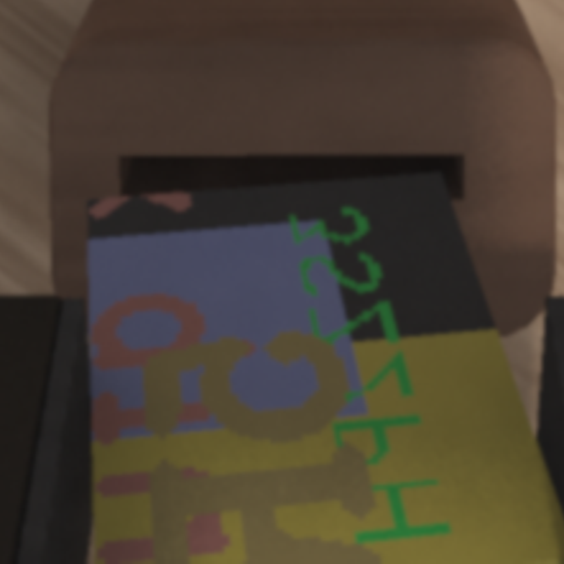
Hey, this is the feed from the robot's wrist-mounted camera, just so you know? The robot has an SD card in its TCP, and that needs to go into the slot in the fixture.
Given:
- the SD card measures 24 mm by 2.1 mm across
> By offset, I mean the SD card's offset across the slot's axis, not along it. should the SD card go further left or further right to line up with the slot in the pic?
further right

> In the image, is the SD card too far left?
Yes

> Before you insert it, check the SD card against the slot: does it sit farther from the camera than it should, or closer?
Closer

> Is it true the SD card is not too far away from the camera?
Yes

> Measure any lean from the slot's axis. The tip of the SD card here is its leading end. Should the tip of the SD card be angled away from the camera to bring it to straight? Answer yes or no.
yes

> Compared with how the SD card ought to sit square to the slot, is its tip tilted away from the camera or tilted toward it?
Toward it

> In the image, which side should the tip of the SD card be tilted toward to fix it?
Right
